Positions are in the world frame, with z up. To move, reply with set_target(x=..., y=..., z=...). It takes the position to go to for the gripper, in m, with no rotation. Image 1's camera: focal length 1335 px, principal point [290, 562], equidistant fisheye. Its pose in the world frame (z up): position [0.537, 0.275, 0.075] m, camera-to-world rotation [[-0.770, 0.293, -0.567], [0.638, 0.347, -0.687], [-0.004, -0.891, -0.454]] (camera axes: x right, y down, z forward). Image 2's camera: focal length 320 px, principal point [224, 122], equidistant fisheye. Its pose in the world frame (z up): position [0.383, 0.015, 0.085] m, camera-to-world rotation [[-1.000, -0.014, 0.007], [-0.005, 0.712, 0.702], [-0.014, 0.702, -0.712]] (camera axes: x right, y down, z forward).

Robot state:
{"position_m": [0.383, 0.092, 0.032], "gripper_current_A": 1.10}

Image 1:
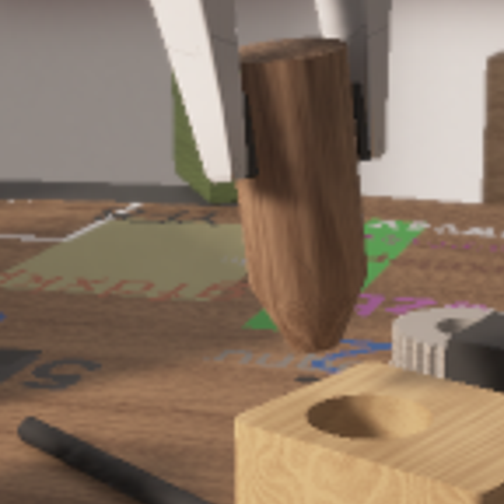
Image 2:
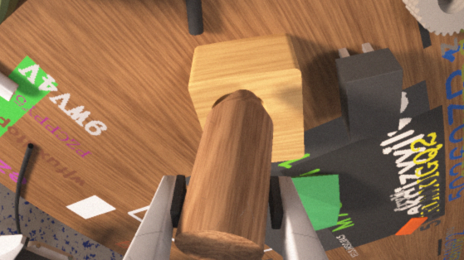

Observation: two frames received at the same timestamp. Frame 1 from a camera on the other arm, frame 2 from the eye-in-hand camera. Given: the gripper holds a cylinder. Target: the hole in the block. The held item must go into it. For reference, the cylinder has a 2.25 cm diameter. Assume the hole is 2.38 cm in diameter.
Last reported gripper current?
1.10 A
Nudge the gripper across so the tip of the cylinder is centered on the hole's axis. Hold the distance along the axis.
set_target(x=0.384, y=0.108, z=0.032)
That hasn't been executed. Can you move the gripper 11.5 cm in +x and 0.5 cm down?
set_target(x=0.498, y=0.092, z=0.027)
